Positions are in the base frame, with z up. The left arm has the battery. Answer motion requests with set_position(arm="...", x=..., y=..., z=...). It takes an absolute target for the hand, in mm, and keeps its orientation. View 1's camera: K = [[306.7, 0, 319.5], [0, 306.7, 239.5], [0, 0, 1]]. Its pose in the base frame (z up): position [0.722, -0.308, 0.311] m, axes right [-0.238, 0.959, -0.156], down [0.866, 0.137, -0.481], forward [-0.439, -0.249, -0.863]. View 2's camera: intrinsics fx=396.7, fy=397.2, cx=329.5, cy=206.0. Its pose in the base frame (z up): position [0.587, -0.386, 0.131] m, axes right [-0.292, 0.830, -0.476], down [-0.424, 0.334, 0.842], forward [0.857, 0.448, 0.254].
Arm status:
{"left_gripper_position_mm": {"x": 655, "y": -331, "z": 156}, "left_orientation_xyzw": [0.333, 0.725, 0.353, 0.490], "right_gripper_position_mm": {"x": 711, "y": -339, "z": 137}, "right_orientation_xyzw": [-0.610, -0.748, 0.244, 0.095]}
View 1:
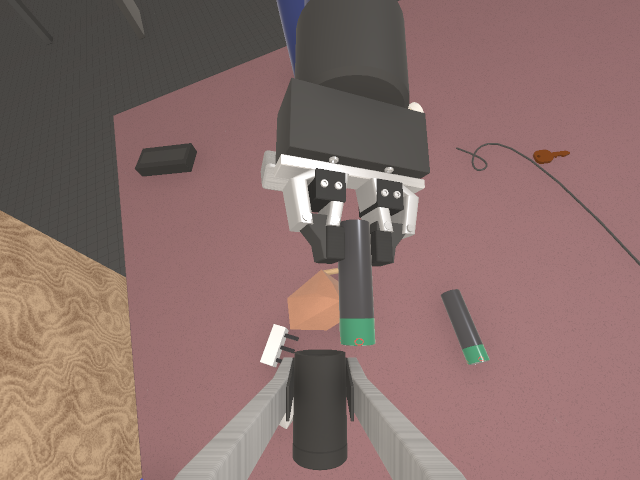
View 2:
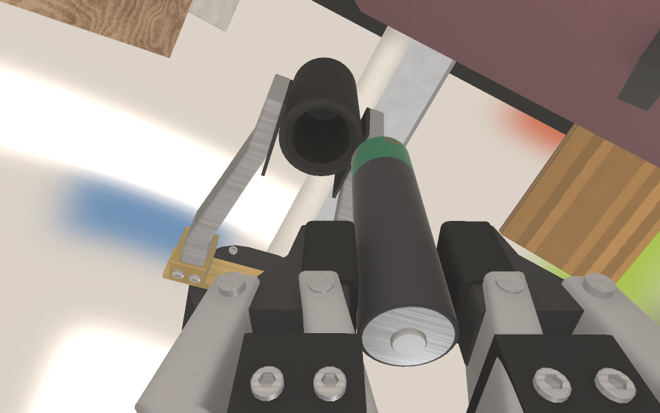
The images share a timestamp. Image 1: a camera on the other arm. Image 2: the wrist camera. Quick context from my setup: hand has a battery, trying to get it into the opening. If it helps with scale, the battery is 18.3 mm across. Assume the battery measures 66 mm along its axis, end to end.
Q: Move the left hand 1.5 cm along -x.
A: set_position(arm="left", x=640, y=-331, z=156)
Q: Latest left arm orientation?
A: [0.333, 0.725, 0.353, 0.490]
